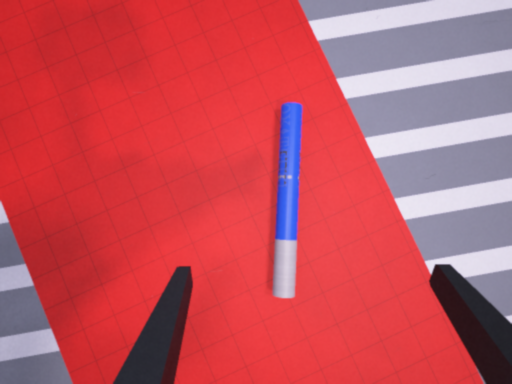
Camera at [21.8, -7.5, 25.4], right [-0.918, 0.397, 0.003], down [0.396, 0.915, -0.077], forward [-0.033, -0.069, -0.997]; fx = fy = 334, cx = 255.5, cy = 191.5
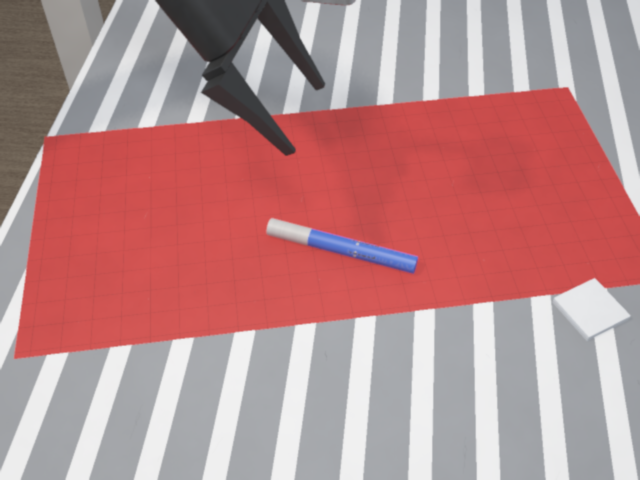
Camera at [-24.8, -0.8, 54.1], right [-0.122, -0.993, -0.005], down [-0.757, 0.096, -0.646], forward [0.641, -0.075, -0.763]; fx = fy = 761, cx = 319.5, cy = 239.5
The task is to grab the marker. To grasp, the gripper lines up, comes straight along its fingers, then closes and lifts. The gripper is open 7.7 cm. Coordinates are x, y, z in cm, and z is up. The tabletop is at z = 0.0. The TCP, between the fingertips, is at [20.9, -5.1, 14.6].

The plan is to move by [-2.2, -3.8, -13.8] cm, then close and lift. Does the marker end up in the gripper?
Yes.

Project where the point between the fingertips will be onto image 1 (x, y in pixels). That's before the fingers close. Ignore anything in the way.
[286, 183]
